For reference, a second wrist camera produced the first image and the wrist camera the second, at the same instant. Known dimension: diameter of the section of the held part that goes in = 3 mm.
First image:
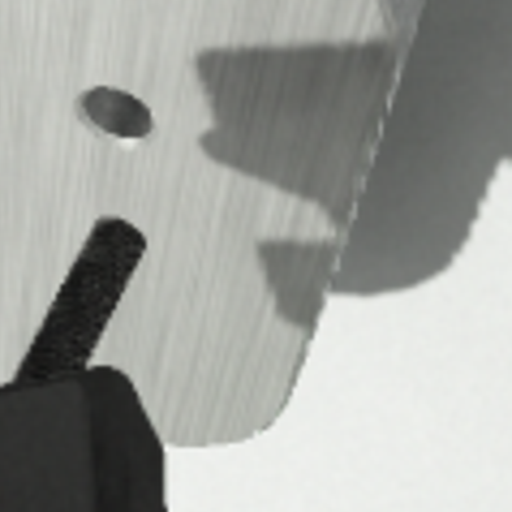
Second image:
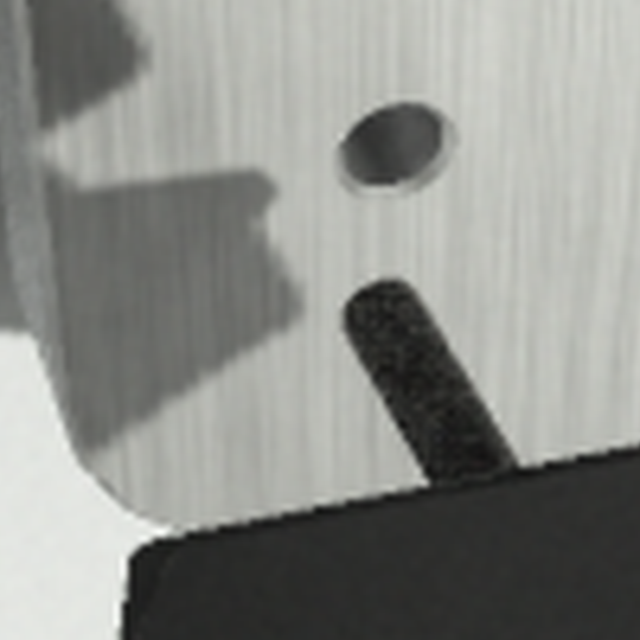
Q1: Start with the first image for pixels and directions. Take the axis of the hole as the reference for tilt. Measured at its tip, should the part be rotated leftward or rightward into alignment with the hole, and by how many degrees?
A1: Leftward, 2°
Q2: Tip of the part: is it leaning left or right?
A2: Right.
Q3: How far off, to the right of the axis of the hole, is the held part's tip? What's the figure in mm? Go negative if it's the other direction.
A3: 2.8
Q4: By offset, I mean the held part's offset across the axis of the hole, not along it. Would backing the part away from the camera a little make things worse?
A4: No
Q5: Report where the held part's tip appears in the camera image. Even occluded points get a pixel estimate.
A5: [121, 233]
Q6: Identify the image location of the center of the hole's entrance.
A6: [116, 118]
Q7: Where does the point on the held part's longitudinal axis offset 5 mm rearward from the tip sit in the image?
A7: [80, 311]
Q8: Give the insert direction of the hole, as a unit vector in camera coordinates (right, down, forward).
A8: [0.36, -0.77, 0.53]
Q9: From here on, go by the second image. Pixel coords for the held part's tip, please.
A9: [379, 309]
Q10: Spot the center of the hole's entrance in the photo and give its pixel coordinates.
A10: [395, 152]
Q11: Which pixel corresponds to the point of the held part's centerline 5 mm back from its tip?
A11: [431, 399]
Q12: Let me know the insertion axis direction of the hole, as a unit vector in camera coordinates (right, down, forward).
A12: [-0.37, -0.67, 0.65]
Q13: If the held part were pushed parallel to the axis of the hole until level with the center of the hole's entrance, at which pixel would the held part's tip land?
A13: [319, 178]
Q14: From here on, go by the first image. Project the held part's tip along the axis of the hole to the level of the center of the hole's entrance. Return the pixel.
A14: [168, 130]
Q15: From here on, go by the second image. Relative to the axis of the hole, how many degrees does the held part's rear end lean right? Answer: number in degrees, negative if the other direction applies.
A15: 4
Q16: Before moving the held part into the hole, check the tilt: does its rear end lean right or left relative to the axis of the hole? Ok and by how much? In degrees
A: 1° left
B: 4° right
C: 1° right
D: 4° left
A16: B
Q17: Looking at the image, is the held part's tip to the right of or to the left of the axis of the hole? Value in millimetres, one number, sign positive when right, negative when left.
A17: -2.9
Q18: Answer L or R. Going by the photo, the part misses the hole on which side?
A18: L
